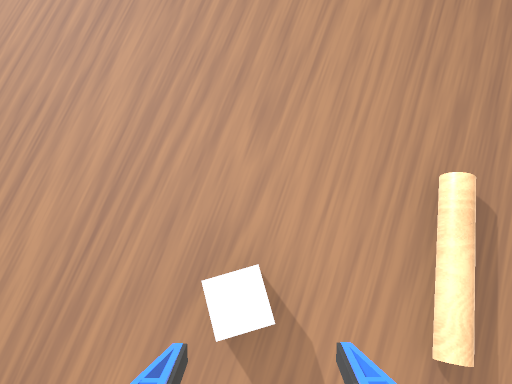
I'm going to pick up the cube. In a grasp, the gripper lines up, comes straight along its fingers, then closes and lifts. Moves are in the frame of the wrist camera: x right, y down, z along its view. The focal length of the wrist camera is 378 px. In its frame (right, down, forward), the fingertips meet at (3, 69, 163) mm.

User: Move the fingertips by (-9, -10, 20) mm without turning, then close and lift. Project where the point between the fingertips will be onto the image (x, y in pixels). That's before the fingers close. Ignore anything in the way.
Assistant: (242, 313)

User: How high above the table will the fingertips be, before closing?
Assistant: 29 mm

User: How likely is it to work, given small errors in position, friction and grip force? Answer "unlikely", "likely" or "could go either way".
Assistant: could go either way
